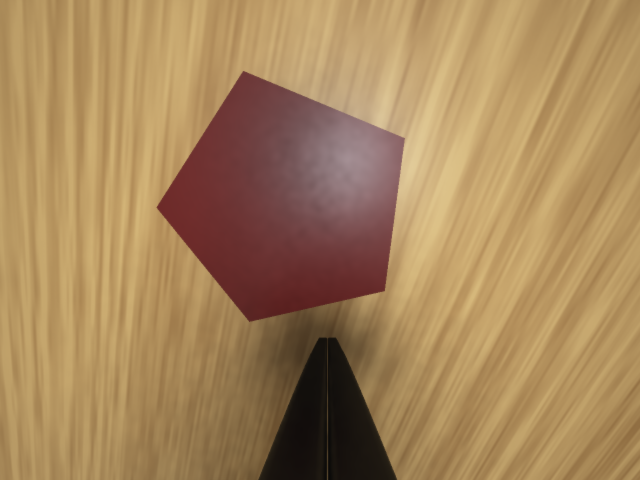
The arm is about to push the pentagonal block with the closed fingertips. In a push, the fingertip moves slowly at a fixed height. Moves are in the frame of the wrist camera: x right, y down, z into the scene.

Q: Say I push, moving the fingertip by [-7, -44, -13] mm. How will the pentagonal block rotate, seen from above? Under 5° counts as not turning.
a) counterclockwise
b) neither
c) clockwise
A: b

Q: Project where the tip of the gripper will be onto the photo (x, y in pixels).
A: [313, 258]

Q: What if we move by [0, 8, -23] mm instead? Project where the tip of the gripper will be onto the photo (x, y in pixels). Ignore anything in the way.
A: [329, 391]

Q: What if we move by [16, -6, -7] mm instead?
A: [363, 340]

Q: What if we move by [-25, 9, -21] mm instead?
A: [266, 391]
